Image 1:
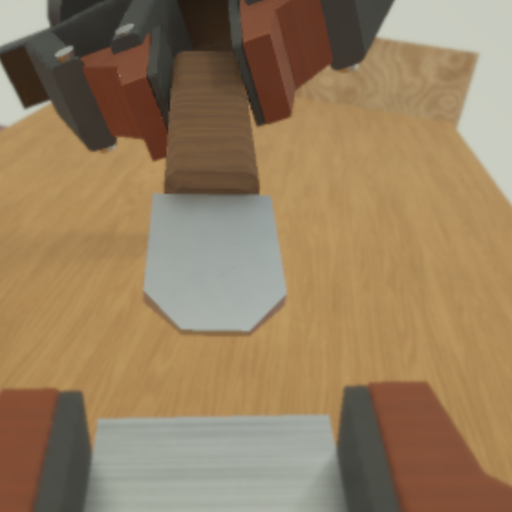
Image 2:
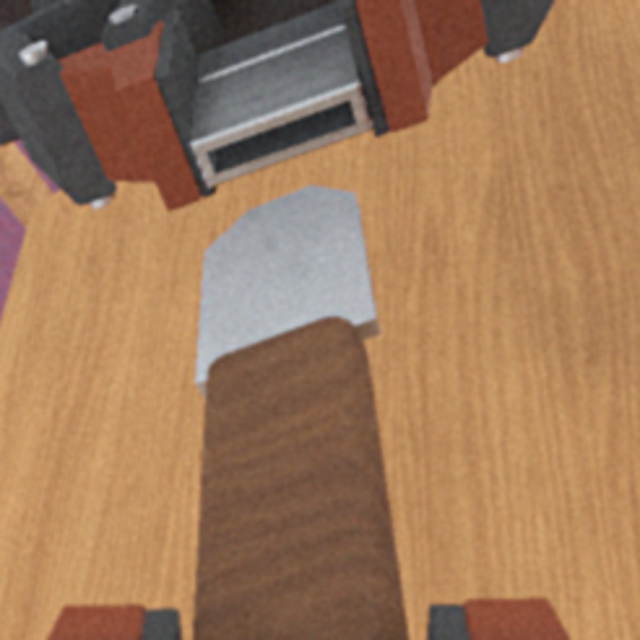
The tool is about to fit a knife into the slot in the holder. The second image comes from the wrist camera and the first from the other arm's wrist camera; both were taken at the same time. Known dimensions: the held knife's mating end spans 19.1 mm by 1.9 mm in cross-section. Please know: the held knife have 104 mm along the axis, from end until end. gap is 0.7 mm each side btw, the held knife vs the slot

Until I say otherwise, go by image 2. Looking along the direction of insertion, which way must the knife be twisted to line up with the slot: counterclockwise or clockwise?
clockwise

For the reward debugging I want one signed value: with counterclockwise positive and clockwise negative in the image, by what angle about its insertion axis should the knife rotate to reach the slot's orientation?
-3°

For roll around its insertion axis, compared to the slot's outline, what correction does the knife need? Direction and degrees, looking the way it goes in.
Clockwise 3°

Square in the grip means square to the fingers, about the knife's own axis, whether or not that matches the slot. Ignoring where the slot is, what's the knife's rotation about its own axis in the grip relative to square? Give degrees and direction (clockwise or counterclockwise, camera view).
20° counterclockwise
